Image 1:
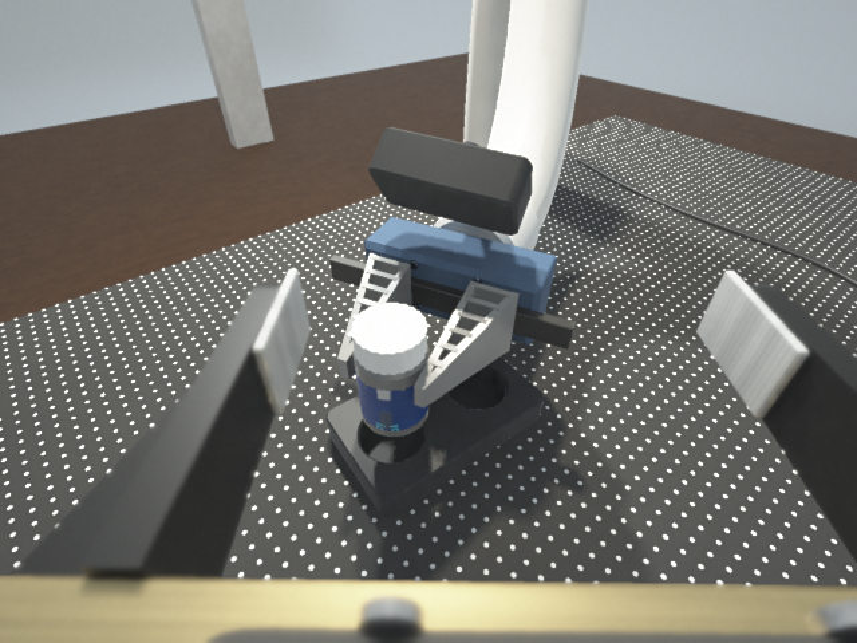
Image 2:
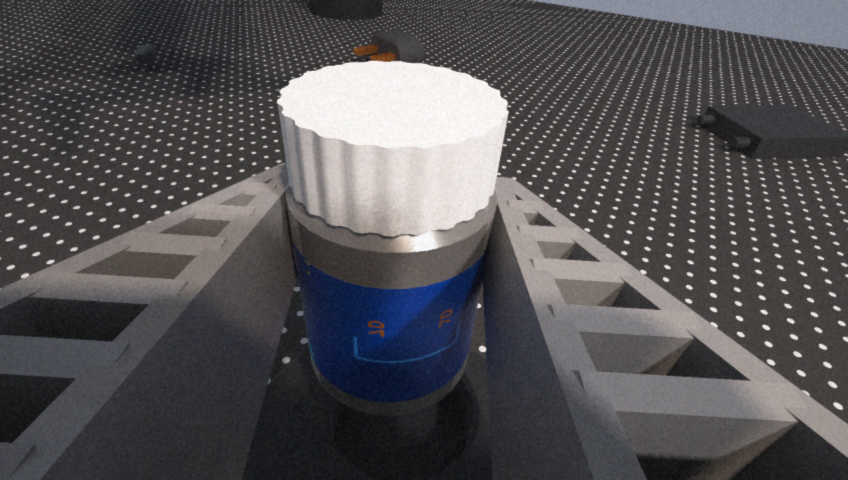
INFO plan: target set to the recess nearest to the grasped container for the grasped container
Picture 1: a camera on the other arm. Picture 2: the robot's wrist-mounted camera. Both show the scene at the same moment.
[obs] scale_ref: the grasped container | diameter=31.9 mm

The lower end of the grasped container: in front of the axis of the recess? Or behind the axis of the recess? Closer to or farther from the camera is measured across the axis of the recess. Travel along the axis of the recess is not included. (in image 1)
In front
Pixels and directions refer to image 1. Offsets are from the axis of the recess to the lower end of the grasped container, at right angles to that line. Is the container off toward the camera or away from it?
toward
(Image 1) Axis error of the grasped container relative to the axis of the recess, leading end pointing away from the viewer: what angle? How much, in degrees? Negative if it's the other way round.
0
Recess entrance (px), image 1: (392, 432)
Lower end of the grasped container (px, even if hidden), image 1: (395, 411)
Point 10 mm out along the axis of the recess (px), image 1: (391, 420)
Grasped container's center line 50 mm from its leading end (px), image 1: (390, 333)
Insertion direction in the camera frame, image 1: [0.00, 0.76, 0.66]
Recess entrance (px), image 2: (402, 405)
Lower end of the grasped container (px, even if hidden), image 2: (390, 349)
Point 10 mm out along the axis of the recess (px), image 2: (403, 380)
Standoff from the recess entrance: 19.5 mm
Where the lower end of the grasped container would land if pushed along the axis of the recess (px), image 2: (389, 402)
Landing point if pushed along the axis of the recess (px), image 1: (397, 435)
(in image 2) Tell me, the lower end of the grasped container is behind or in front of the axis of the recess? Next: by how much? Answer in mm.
Behind, 0.7 mm
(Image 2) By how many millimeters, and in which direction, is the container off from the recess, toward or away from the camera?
0.7 mm away from the camera
